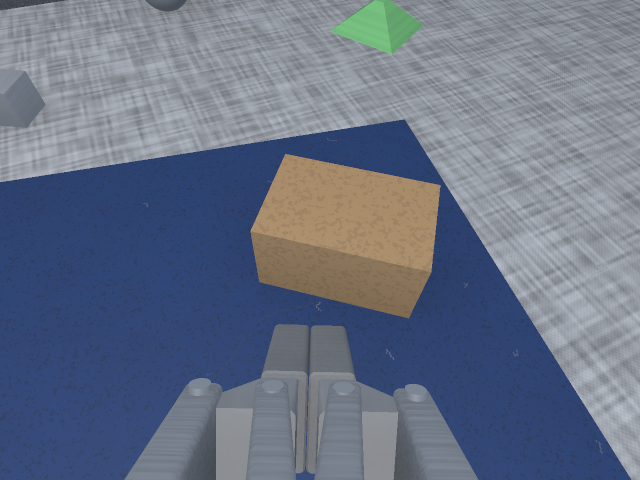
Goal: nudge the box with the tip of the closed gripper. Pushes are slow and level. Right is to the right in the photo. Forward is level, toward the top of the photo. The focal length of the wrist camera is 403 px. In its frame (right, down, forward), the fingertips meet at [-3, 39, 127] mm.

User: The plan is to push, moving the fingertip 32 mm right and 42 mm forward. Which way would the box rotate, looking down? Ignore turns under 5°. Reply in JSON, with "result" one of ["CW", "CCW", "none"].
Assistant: {"result": "CCW"}
